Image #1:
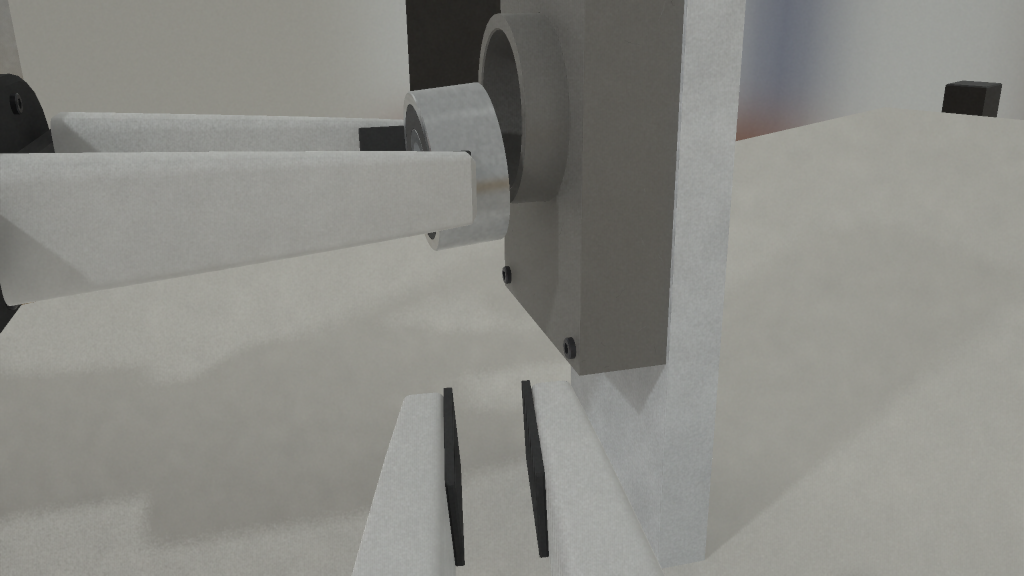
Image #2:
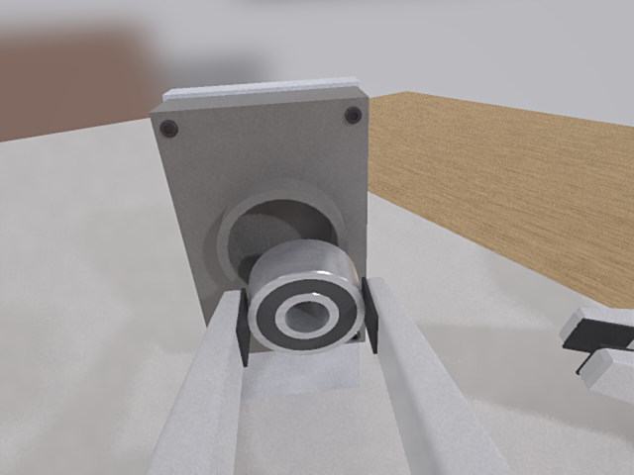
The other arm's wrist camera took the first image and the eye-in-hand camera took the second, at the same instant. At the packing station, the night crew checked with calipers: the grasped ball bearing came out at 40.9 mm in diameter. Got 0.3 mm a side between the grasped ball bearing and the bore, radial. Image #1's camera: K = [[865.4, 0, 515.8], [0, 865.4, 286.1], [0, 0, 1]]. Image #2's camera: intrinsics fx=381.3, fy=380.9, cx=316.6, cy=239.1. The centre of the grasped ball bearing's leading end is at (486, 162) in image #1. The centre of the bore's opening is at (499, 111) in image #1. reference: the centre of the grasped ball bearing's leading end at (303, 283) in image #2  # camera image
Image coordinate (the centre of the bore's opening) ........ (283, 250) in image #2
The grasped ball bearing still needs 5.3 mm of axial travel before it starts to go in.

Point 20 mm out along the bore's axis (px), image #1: (424, 114)
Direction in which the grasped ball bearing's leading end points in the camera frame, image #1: [0.95, -0.19, 0.24]
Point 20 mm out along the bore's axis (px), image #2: (283, 282)
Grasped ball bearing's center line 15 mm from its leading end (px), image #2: (306, 311)
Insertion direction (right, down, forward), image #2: [-0.08, -0.50, 0.86]
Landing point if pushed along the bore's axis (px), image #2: (302, 275)
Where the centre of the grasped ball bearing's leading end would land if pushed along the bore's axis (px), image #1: (506, 160)
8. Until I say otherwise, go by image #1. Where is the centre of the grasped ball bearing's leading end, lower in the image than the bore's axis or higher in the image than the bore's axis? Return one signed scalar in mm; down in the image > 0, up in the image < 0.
12.9
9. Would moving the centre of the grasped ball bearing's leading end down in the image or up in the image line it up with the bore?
Up
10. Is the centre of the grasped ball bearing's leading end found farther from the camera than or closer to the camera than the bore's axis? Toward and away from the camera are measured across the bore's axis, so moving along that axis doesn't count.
Closer
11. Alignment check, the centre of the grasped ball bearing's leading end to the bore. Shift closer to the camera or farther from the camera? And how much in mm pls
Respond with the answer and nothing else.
Farther, 4.2 mm
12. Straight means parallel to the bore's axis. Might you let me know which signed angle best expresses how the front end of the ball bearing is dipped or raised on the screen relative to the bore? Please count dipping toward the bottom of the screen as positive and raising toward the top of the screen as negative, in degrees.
-5°
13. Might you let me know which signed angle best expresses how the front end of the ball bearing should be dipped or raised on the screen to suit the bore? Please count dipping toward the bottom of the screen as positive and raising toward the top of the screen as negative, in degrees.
+5°
